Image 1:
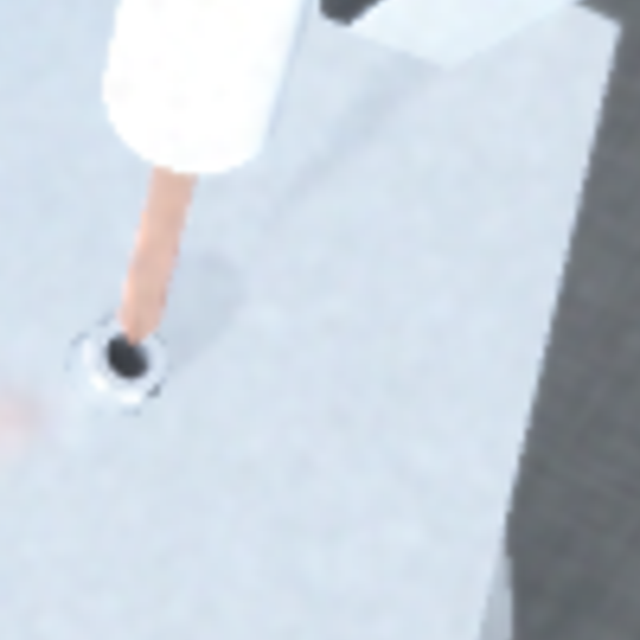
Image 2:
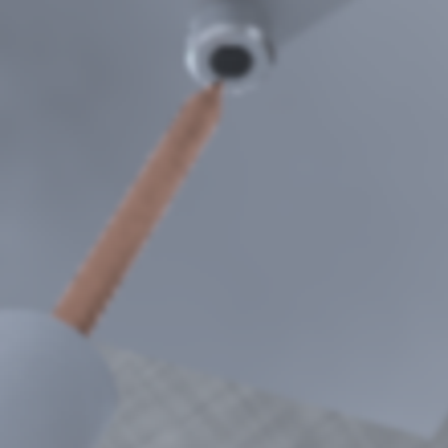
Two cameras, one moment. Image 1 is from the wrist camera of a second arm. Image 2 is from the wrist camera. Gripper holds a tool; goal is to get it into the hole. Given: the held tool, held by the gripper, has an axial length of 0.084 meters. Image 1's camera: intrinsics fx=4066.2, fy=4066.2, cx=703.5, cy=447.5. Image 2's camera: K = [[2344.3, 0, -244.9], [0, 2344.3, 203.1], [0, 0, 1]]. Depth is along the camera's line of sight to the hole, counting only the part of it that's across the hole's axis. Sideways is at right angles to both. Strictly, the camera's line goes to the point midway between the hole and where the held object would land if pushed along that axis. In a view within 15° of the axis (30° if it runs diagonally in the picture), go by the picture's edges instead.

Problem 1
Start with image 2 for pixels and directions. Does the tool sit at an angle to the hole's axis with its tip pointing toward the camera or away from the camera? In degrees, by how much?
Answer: away, 5°
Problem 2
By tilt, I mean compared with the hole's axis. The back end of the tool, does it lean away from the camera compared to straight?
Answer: No
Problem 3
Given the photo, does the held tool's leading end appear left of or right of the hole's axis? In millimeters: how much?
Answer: left, 1 mm
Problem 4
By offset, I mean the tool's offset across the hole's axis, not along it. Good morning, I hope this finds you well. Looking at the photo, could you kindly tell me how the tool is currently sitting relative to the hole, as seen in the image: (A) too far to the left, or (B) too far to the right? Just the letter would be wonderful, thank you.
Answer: A
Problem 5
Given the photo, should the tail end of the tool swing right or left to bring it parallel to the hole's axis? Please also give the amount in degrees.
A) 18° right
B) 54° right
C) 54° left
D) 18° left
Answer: A
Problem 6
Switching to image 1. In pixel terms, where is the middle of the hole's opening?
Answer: (128, 356)
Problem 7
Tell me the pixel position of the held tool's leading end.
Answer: (133, 344)
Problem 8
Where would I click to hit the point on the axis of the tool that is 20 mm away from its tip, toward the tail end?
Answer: (170, 192)
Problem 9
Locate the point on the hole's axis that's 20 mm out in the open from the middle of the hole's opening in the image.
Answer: (275, 237)
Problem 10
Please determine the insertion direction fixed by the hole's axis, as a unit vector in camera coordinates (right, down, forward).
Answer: [-0.53, 0.32, 0.79]
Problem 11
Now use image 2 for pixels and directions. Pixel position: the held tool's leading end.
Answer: (220, 81)
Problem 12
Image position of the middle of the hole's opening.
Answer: (231, 61)
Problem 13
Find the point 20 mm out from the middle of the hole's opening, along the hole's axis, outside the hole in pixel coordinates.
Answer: (229, 267)
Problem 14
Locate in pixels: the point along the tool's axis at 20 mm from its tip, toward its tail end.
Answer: (112, 257)
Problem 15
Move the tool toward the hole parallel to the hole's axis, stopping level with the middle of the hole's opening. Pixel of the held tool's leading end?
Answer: (221, 61)
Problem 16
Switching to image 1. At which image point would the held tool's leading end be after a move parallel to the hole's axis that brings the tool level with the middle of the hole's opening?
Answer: (118, 356)
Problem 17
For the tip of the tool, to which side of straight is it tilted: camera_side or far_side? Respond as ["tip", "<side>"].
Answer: ["tip", "far_side"]
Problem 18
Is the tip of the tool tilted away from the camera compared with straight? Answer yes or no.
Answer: yes
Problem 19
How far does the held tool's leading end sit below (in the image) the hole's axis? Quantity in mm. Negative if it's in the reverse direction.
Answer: 0
